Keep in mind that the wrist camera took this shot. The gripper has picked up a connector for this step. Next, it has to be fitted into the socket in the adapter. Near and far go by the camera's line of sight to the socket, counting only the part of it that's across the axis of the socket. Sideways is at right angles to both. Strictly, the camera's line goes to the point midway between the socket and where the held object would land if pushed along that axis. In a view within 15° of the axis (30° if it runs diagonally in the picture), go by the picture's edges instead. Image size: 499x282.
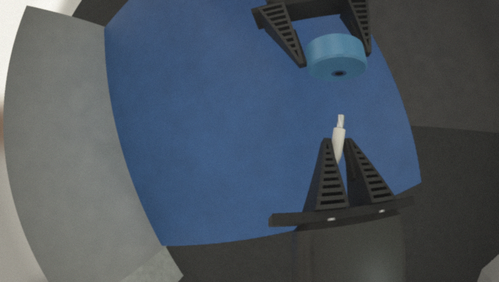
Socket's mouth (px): [339, 73]
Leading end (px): [341, 114]
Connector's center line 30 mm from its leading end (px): [335, 155]
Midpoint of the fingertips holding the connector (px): [336, 140]
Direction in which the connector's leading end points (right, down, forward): [0.24, -0.96, 0.12]
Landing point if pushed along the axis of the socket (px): [337, 79]
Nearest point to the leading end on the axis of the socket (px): [343, 111]
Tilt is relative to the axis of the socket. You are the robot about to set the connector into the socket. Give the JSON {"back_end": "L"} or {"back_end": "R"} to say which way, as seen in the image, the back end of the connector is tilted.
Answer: {"back_end": "L"}
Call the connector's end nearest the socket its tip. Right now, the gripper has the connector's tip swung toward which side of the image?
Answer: Right
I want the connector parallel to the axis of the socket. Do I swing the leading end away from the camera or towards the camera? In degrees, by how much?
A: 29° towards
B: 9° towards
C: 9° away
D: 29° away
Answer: B
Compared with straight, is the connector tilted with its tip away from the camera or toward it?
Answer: It's tilted with its tip away from the camera.
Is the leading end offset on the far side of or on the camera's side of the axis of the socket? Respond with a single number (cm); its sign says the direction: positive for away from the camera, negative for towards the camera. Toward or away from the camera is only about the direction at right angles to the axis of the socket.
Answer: 1.02
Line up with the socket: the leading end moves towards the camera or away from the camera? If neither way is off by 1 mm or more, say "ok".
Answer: Towards
